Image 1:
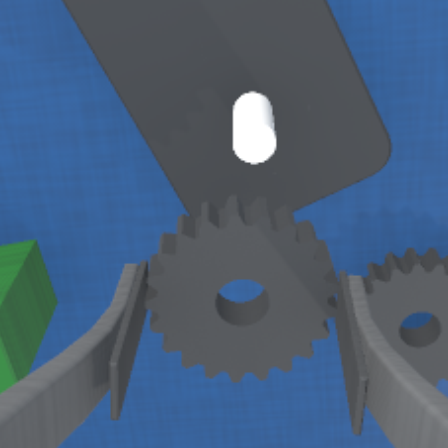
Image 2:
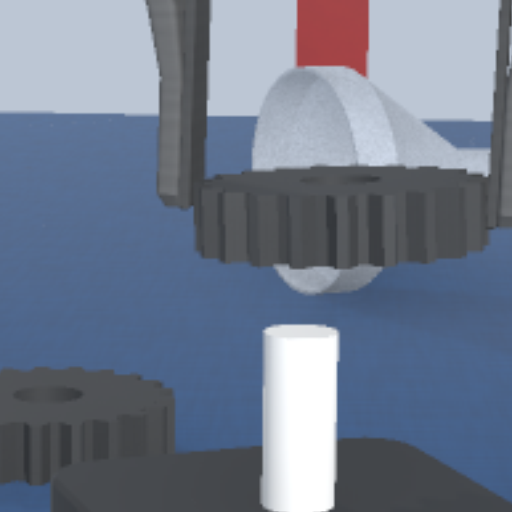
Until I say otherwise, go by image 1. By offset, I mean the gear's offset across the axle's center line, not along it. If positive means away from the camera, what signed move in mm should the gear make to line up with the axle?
-30 mm
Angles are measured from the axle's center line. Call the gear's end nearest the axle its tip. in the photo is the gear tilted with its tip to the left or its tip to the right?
left
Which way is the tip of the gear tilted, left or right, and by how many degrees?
Left, 2 degrees
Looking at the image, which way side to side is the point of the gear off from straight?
Left
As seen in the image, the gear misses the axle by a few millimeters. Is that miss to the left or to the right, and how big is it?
To the left, 4 mm
